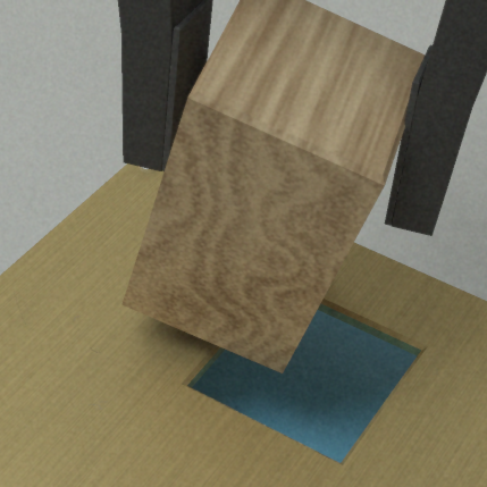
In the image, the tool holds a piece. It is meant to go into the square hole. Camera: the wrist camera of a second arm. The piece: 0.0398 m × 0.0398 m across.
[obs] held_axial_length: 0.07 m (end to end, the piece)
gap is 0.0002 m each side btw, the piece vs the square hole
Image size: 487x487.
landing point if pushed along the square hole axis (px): (227, 299)
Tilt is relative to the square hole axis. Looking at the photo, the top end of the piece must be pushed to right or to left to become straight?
left
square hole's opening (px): (307, 364)
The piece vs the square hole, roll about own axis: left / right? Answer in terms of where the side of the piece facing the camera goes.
right
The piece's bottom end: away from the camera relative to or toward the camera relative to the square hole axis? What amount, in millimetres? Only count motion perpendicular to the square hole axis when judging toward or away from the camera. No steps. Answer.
20 mm away
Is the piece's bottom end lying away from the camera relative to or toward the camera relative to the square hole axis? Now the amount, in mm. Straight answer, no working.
20 mm away
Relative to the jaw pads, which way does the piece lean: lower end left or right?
left
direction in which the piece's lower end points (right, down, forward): [-0.31, 0.54, 0.78]
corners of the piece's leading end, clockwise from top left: (182, 196), (320, 257), (277, 370), (127, 305)
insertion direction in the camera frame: [-0.08, 0.68, 0.73]
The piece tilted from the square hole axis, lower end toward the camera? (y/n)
no
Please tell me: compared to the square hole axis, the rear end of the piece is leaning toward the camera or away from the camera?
toward
